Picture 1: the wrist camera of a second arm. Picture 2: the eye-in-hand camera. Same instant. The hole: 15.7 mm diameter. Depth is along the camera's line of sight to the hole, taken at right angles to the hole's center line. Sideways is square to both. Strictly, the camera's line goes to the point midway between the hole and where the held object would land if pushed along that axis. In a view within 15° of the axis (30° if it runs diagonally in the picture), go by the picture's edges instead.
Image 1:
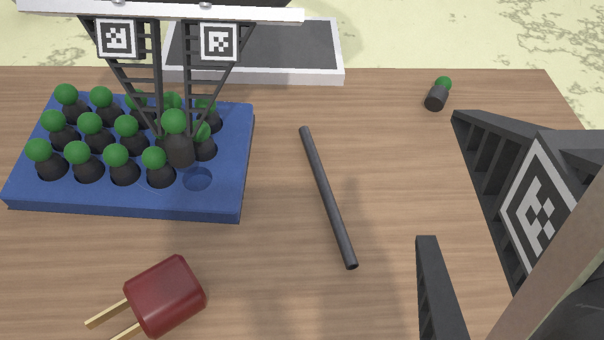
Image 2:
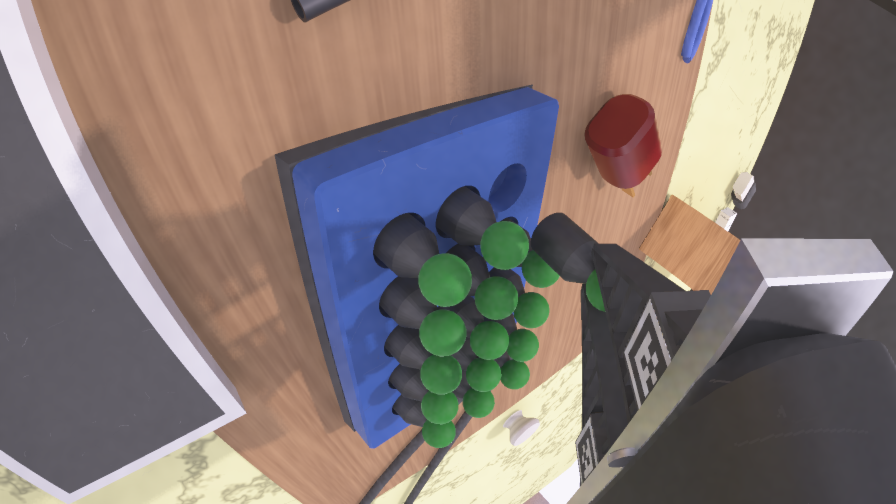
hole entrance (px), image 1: (197, 178)
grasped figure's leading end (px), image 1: (182, 159)
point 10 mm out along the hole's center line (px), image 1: (194, 168)
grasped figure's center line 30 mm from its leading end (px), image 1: (172, 111)
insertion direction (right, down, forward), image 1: [-0.06, 0.56, 0.83]
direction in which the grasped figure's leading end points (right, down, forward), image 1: [-0.06, 0.70, 0.71]
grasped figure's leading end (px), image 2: (548, 231)
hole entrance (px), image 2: (508, 188)
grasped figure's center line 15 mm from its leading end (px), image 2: (584, 265)
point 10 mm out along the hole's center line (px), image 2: (534, 204)
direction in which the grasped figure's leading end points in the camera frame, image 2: [-0.50, -0.59, 0.63]
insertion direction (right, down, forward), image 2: [-0.65, -0.52, 0.55]
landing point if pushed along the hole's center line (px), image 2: (505, 203)
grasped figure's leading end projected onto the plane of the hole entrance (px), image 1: (187, 177)
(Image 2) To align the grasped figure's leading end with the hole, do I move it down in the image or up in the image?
up
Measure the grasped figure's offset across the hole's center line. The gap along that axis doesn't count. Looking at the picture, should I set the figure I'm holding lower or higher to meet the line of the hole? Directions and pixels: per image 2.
higher
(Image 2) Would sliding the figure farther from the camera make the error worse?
Yes
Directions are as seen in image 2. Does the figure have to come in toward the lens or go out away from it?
in
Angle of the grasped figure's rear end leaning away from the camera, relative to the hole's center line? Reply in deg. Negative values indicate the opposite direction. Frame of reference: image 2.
-8
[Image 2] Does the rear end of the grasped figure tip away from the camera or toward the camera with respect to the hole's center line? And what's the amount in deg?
toward, 8°
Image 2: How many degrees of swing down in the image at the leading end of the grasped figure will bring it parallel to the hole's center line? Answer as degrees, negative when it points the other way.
+7
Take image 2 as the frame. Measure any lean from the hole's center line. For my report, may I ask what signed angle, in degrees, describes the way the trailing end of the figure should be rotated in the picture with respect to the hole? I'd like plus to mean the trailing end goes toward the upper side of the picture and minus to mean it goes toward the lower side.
+7°
